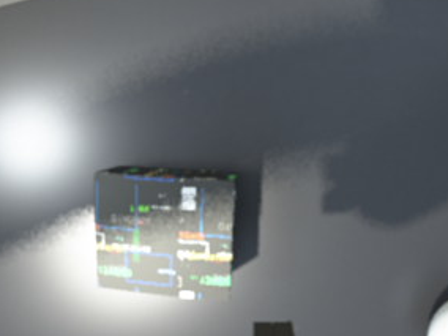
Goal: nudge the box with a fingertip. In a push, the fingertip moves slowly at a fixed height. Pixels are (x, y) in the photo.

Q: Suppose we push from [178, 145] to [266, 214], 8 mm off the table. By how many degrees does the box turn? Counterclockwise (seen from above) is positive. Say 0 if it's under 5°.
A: -28
